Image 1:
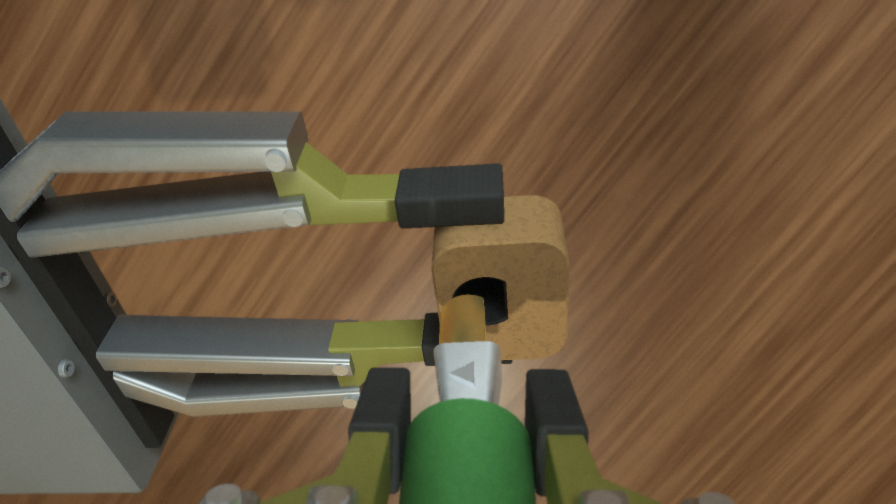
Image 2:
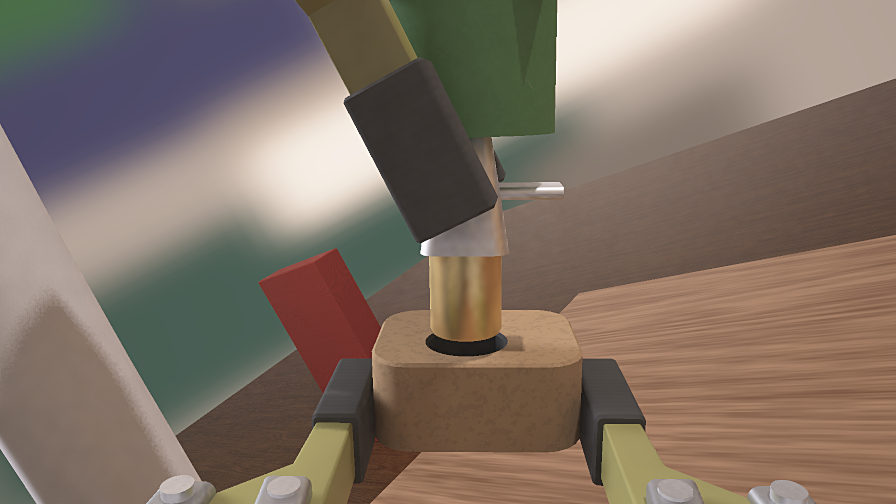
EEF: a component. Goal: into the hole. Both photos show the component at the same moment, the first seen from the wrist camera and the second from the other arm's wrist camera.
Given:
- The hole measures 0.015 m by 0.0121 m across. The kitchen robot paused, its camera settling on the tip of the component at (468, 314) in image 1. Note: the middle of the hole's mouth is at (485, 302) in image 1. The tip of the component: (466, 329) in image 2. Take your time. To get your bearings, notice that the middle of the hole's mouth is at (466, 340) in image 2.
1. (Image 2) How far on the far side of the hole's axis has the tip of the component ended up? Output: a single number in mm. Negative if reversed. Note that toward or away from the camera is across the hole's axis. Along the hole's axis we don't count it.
-4

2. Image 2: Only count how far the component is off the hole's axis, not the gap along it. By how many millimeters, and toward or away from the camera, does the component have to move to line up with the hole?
4 mm away from the camera.
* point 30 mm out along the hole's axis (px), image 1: (487, 404)
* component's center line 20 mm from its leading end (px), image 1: (468, 381)
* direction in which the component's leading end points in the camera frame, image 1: [0.03, -0.64, 0.77]
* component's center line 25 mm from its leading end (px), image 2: (464, 198)
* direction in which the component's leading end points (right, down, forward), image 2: [0.02, 0.97, 0.23]
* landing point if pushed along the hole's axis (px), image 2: (466, 348)
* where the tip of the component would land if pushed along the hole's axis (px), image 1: (468, 302)

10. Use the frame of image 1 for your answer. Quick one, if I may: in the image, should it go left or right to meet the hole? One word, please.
right

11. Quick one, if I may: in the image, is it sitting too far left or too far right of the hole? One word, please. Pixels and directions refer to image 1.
left
